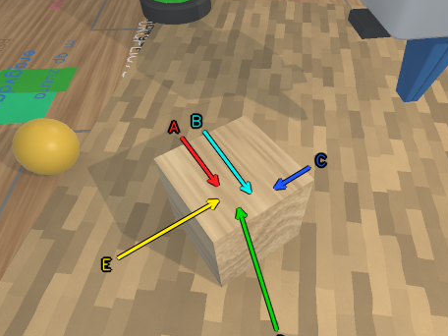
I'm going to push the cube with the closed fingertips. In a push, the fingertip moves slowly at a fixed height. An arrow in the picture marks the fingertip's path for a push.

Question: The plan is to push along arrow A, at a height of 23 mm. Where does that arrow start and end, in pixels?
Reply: From (182, 138) to (217, 184)

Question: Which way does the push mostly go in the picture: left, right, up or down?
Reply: down

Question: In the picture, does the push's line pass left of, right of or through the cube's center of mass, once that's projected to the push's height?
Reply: Through it

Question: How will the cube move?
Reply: It slides along with almost no turn.
